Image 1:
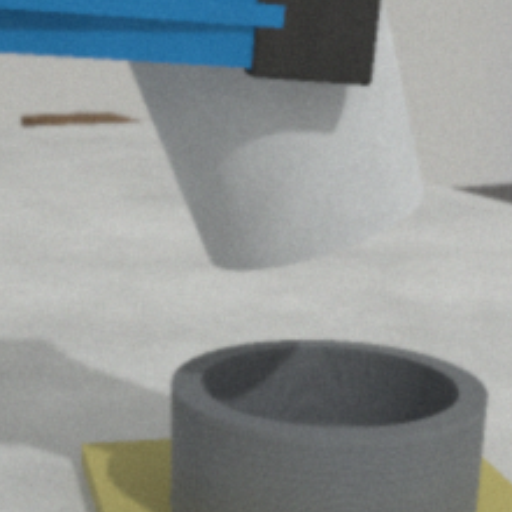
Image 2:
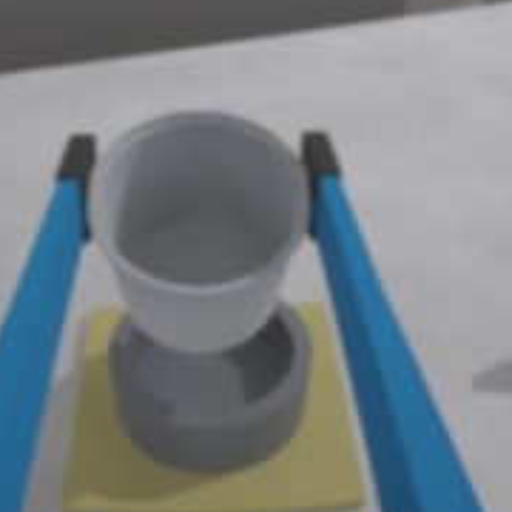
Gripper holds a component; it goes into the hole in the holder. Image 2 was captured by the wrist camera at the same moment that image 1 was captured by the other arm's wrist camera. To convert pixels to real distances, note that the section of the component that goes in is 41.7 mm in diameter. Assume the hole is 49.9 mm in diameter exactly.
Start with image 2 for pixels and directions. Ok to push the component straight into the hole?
No. Swing the component's rear end 20 degrees farther from the camera, pivoting on its lower end. Move the component 3.7 mm farther from the camera. Then push it straight in.
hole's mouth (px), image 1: (329, 383)
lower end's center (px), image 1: (314, 222)
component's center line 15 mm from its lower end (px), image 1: (291, 145)
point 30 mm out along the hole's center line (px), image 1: (337, 228)
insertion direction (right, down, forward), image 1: [-0.04, 0.93, 0.37]
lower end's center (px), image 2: (200, 281)
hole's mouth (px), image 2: (210, 346)
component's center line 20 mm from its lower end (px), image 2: (199, 243)
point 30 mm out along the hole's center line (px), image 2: (209, 273)
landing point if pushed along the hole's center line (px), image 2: (202, 355)
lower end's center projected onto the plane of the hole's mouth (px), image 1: (307, 380)
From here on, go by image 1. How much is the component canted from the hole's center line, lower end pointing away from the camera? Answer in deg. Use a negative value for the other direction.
6
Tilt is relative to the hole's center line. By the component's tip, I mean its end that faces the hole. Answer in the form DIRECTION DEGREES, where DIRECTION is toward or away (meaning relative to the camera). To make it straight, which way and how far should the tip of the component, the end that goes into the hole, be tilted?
toward 6
